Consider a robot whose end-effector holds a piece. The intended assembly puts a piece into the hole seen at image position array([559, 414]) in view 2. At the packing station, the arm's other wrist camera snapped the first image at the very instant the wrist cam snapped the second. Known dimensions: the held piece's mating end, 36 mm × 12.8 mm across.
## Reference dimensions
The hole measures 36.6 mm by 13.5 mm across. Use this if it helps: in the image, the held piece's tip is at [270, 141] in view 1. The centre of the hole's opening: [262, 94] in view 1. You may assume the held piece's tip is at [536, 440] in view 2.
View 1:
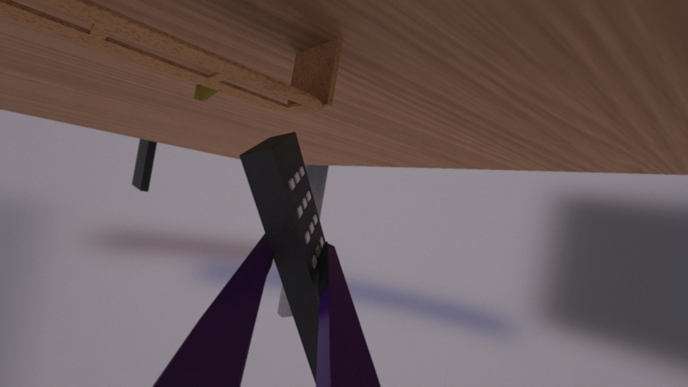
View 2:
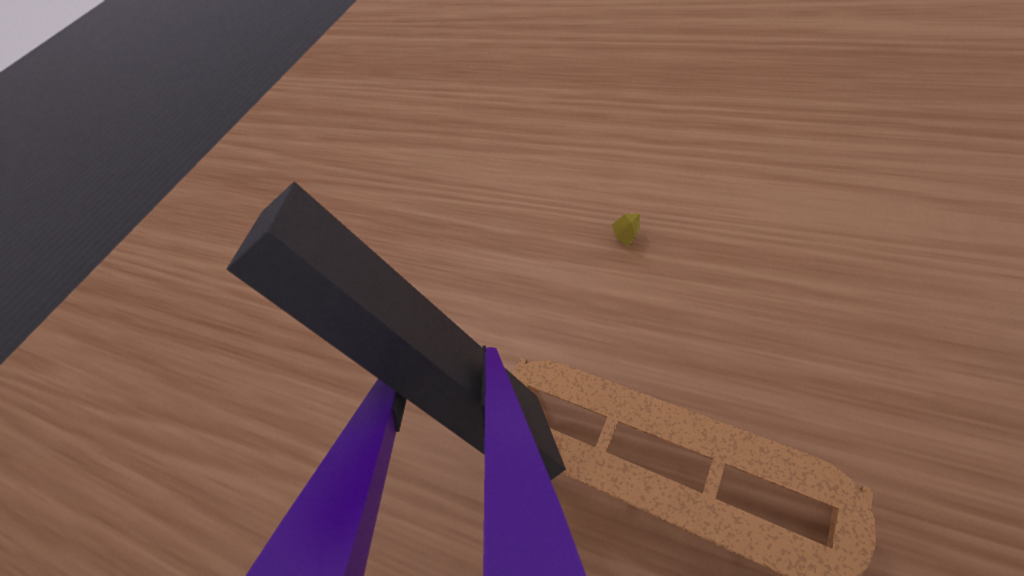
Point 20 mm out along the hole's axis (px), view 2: [553, 395]
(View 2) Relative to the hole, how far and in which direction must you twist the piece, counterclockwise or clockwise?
Twist it 40° counterclockwise.
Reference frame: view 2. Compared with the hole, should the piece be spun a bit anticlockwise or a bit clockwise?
anticlockwise
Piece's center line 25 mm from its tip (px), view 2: [493, 405]
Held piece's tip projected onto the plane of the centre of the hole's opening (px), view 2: [545, 459]
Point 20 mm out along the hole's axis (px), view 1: [255, 136]
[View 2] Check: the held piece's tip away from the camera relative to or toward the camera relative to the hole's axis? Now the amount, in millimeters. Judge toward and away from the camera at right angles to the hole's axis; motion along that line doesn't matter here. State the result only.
15.3 mm toward
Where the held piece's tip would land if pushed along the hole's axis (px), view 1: [279, 86]
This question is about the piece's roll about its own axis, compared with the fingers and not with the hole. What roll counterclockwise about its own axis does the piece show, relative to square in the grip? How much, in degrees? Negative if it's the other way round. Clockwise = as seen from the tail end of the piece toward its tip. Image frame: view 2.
+13
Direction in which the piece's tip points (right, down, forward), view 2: [0.60, 0.62, 0.50]
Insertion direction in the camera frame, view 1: [0.16, -0.99, 0.02]
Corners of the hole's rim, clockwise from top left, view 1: [217, 82], [231, 77], [303, 105], [287, 107]
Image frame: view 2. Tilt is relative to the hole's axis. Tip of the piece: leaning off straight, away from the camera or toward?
Toward
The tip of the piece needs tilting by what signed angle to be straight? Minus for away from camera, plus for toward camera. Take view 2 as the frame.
-21°
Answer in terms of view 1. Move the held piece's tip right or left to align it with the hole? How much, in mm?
6.7 mm left
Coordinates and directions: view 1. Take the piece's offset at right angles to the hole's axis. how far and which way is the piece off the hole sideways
6.7 mm right
